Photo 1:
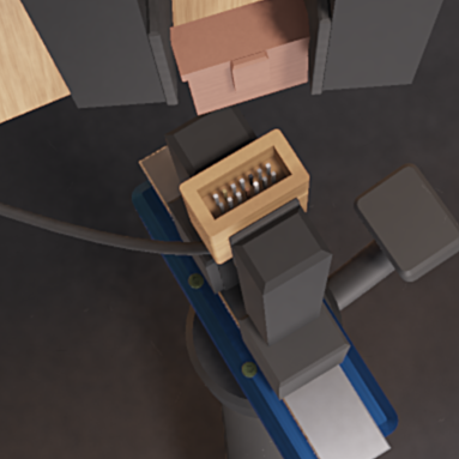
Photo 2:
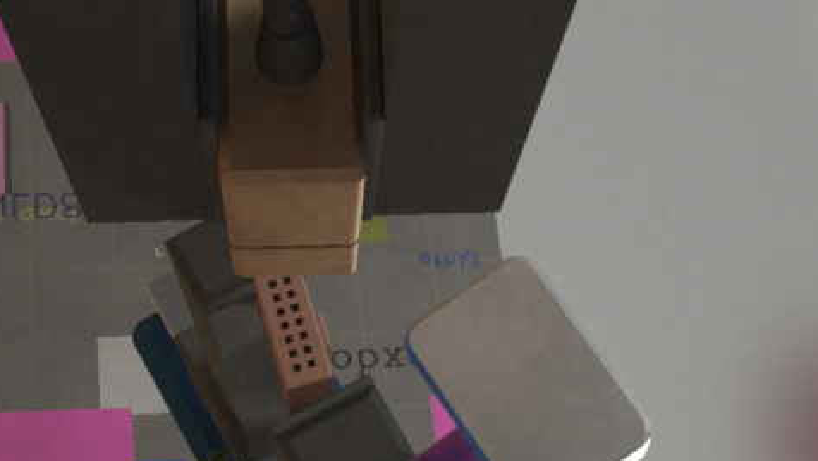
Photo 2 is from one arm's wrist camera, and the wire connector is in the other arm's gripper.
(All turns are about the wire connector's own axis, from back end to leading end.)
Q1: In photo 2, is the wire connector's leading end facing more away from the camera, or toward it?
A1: Toward
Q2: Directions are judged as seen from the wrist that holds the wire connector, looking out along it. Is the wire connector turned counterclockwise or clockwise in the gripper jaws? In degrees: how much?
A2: Counterclockwise, 13°
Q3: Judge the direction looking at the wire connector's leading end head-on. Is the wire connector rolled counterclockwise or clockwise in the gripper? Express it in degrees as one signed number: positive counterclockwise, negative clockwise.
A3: -13
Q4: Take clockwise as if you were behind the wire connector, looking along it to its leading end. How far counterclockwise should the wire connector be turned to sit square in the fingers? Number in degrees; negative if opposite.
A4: -13
